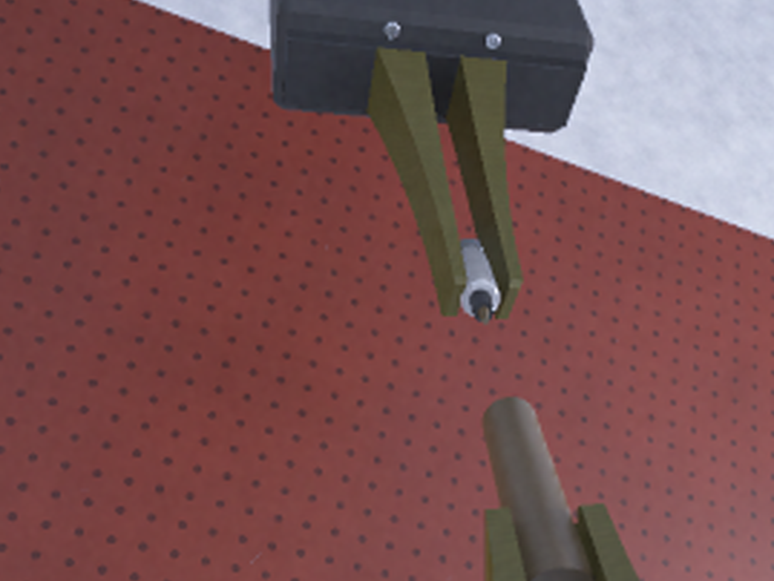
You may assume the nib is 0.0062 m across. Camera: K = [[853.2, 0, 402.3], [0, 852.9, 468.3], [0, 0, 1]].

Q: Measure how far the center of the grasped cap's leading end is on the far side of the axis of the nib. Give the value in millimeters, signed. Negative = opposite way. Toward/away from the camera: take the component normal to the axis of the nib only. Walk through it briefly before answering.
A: Leading end at (508, 421), nib at (485, 320)
Gap along the axis ≈ 55.5 mm
Pushed straight on, it lands at (481, 315)
Its miss has a component of 7.0 px closer to the camera
Scale that way ≈ 3.61 px/mm
Offset = 7.0 / 3.61 = 1.9 mm
Answer: -1.9
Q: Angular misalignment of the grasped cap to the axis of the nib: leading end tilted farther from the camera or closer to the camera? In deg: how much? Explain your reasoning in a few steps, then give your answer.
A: If it were straight, the grasped cap would be seen about 30° from end-on
It's seen about 27° from end-on
Its back end leans 30 - 27 = 3° closer to the camera, so its leading end points farther from the camera
Answer: farther, 3 degrees
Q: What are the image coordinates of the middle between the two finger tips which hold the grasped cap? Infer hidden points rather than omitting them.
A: (541, 540)
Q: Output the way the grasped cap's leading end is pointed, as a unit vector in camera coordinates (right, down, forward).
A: [-0.02, -0.49, 0.87]
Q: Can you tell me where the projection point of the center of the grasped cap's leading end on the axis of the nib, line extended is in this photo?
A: (514, 428)
